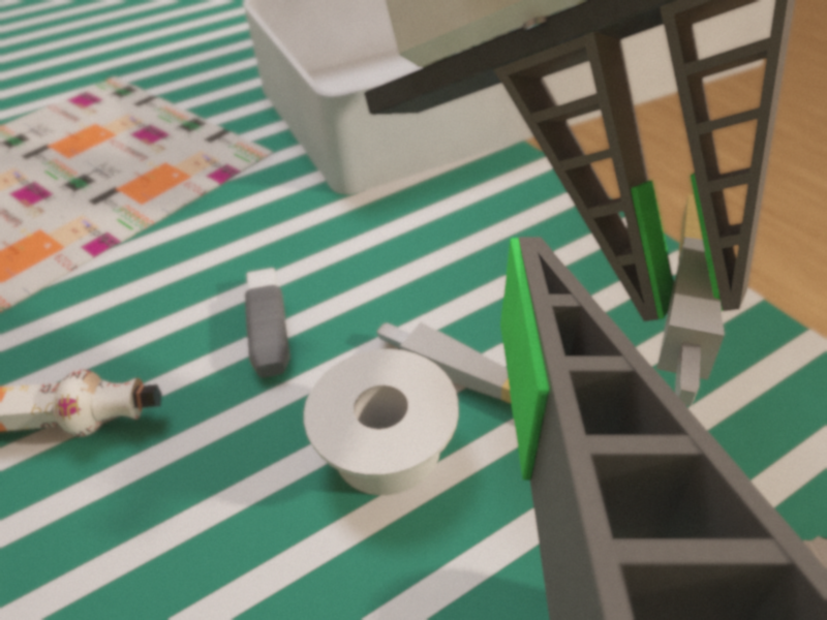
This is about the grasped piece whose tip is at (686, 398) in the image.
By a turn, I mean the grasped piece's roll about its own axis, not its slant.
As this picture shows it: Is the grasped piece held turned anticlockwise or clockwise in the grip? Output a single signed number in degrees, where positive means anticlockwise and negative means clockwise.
-26

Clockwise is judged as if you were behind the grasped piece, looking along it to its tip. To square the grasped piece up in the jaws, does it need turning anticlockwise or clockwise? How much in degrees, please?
clockwise, 26°

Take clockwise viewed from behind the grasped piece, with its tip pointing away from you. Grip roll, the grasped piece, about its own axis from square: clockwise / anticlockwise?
anticlockwise
